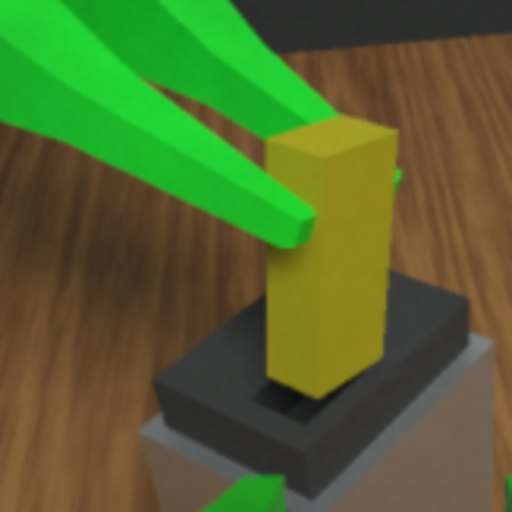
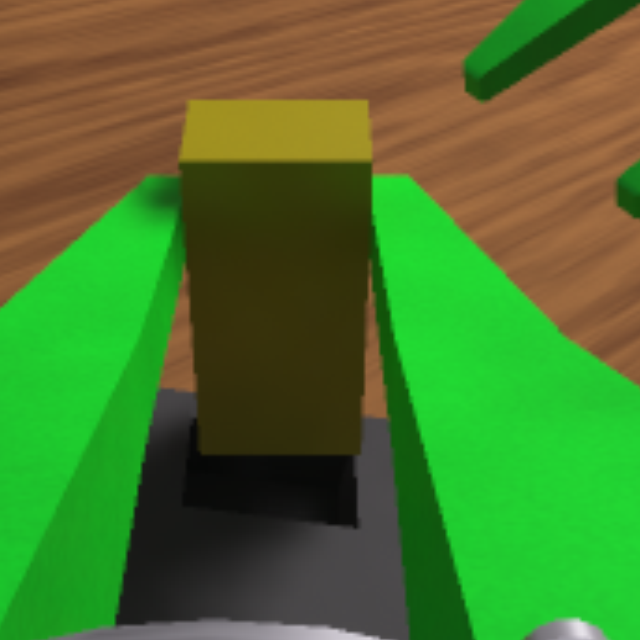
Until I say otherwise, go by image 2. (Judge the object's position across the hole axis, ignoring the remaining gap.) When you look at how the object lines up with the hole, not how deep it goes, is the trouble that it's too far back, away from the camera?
Yes

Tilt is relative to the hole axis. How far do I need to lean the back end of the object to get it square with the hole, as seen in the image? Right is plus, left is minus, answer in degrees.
11°
